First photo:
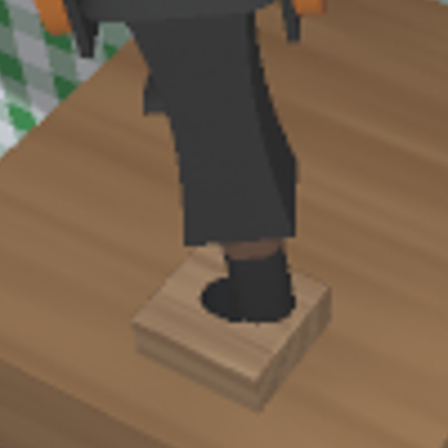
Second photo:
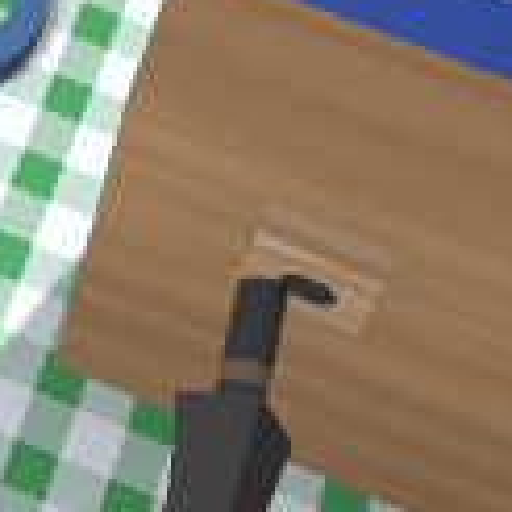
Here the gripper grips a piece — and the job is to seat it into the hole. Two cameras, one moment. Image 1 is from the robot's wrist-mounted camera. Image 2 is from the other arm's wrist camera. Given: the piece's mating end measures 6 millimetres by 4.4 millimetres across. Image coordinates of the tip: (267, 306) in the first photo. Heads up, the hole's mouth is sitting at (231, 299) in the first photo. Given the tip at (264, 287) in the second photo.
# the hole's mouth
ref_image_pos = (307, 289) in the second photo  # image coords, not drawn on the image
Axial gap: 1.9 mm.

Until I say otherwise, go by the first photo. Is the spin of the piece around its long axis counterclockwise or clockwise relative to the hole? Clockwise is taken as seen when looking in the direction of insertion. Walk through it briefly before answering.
Across its tip, its midline runs from (238, 309) to (295, 304)
Matched to the hole, that would run from (243, 297) to (291, 316)
So it's rolled about 32° counterclockwise
Final answer: counterclockwise
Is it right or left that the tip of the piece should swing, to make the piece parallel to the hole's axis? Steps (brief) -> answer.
Tip at (267, 306)
30 mm back along its center line: (217, 98)
If it were straight, that would be at (245, 96)
The difference has a component of 27.5 px left
At about 11.4 px/mm, that's 27.5 / 11.4 = 2.4 mm
Its back end leans asin(2.4 / 30) = 5° that way, so its tip points right
Final answer: left
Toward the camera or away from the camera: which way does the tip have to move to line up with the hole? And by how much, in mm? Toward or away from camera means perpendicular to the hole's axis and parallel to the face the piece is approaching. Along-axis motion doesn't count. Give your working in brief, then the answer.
The first photo: tip at (267, 306), hole at (231, 299)
The second photo: tip at (264, 287), hole at (307, 289)
Let g be the gap along the axis, d the offset away from the first photo's camera, and s the offset to the right in the first photo
s ≈ 3.5 mm
In the first photo it looks -1.3 mm out along the axis: 0.63 g + 0.78 d - 0.01 s = -1.3
In the second photo it looks 1.5 mm out along the axis: 0.89 g + 0.37 d + 0.27 s = 1.5
Solving: g = 2.0 mm, d = -3.2 mm
Final answer: away, 3.2 mm
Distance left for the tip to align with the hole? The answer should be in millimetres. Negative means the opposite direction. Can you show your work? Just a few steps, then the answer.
Tip at (267, 306), hole at (231, 299)
Gap along the axis ≈ 1.9 mm
Pushed straight in, it lands at (268, 318)
Its miss has a component of 34.4 px right
Scale that way ≈ 9.75 px/mm
Offset = 34.4 / 9.75 = 3.5 mm
Final answer: 3.5
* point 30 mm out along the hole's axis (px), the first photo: (204, 92)
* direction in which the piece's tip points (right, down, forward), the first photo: [0.03, 0.73, 0.68]
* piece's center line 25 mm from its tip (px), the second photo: (217, 496)
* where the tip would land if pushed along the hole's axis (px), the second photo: (268, 272)
